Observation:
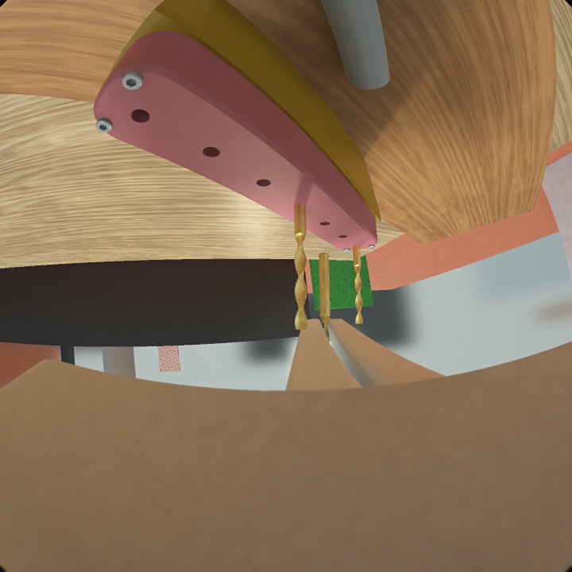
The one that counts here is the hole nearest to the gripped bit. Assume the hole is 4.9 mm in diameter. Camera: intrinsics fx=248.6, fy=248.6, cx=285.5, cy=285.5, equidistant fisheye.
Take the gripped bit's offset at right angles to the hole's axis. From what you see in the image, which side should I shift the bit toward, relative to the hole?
The right
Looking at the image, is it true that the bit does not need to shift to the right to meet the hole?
No
